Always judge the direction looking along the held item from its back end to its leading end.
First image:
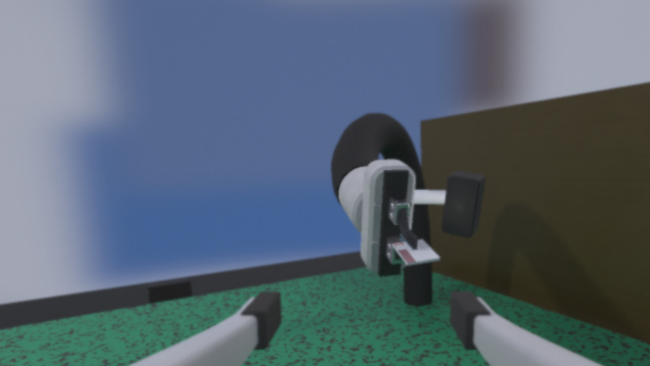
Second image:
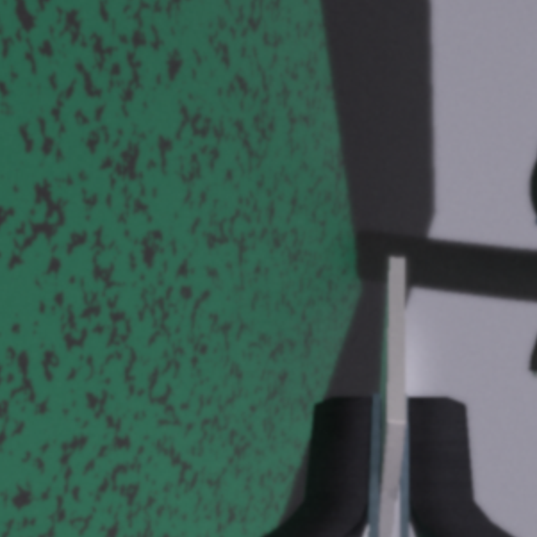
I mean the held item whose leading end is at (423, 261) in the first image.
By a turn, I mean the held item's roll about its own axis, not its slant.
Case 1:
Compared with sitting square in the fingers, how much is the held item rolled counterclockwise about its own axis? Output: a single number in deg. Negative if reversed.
-4
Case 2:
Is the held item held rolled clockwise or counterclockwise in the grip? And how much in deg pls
clockwise, 4°
